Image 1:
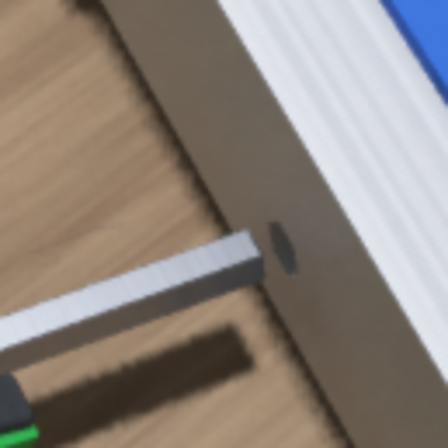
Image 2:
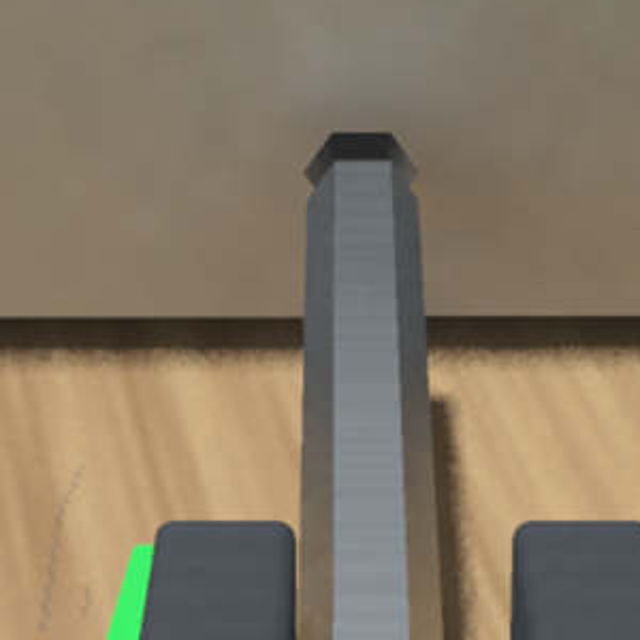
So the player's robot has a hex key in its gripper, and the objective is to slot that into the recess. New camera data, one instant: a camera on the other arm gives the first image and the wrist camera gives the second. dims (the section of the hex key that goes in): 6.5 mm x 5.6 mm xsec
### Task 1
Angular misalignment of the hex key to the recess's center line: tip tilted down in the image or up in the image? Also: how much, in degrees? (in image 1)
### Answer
Down, 1°

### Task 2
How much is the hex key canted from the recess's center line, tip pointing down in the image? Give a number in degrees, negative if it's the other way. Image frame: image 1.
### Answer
1

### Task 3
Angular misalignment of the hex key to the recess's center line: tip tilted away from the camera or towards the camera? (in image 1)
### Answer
Away

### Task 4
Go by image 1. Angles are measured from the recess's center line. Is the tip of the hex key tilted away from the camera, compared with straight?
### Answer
Yes

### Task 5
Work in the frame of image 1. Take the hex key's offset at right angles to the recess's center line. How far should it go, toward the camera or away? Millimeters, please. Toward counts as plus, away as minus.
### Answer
-1.2 mm

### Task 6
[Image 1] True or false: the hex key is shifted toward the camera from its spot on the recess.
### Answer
True
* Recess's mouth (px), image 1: (283, 248)
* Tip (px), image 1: (253, 254)
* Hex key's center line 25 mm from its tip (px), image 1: (39, 332)
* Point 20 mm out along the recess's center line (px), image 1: (114, 314)
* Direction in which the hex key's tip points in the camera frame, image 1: [0.92, -0.30, 0.25]
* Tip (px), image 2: (362, 196)
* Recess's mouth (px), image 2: (361, 172)
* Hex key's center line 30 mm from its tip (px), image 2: (369, 605)
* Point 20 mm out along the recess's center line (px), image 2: (366, 419)
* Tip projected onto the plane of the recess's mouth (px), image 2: (361, 155)
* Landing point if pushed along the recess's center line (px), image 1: (284, 242)

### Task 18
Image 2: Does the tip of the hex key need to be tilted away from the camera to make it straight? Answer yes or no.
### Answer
no

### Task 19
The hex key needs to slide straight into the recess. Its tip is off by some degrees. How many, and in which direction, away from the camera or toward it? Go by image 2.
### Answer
2 degrees, away from the camera.
